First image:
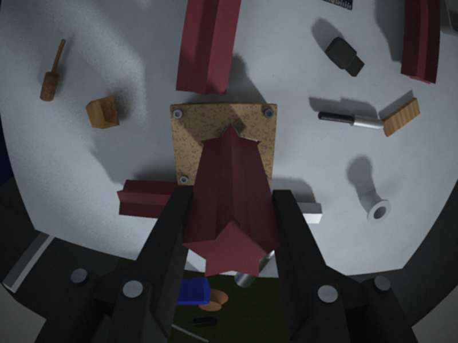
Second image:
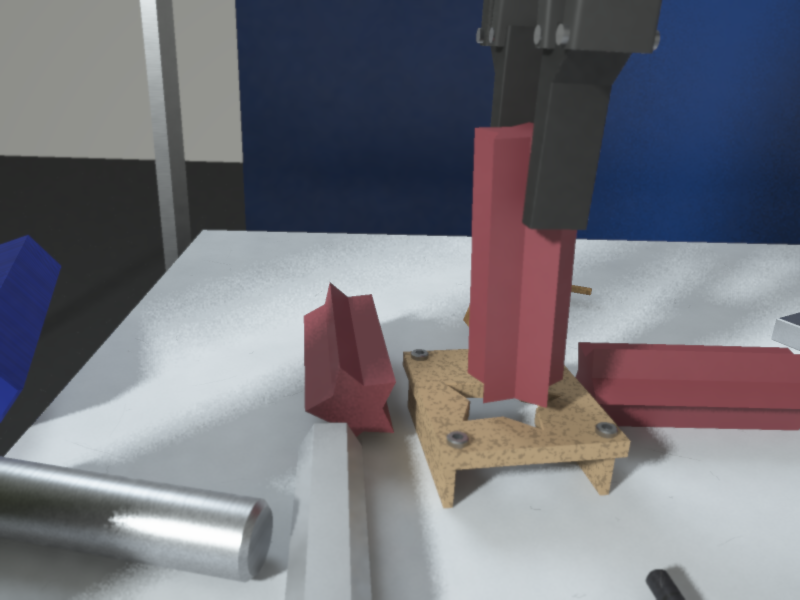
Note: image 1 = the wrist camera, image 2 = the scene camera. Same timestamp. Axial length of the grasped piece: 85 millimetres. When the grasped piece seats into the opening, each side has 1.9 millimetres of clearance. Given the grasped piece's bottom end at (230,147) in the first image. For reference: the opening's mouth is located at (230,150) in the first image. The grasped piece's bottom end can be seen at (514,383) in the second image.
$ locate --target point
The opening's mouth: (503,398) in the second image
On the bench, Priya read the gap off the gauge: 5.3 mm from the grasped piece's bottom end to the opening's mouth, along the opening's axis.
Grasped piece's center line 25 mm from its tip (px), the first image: (230,166)
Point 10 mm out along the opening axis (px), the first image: (230,155)
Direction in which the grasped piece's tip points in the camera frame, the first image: [0.00, -0.50, 0.86]
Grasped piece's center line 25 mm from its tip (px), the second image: (518,317)
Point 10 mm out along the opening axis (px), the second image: (505,372)
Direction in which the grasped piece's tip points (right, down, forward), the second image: [0.01, 0.92, 0.39]
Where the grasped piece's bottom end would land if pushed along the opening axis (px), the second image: (513,397)
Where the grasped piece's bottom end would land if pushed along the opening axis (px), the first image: (230,145)

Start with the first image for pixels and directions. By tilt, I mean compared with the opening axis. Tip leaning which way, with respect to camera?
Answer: Toward the camera.

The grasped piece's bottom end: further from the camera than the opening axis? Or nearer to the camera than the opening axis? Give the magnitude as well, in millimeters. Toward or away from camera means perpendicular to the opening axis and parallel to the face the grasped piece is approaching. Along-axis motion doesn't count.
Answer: Nearer, 3.7 mm

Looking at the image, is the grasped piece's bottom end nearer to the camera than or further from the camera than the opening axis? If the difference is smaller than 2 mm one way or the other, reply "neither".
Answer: Nearer

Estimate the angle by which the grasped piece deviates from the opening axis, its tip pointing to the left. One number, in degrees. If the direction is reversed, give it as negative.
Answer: 1

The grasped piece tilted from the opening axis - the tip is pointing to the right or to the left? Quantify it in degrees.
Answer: Left, 1°
